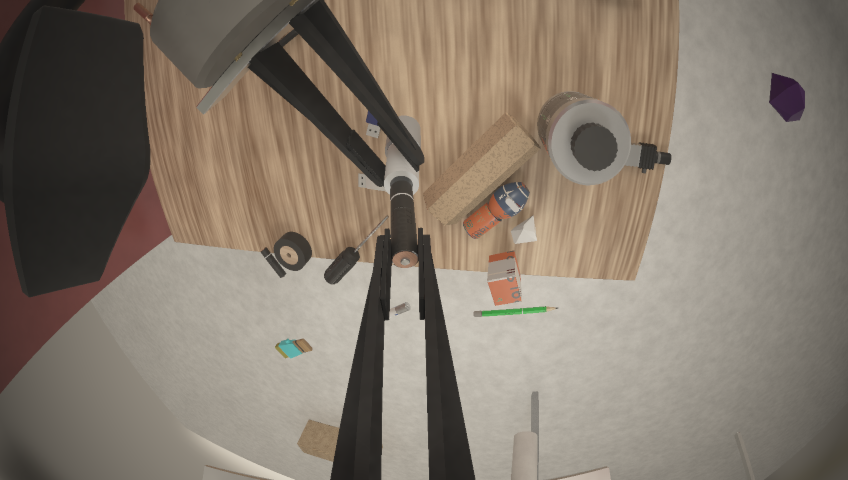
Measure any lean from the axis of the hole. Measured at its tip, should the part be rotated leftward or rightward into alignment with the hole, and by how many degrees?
Rightward, 3°
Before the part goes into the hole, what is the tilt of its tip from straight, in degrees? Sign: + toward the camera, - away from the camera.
-2°
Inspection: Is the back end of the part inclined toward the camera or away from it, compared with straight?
The back end is inclined 2° toward the camera.
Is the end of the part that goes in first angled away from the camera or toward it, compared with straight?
away
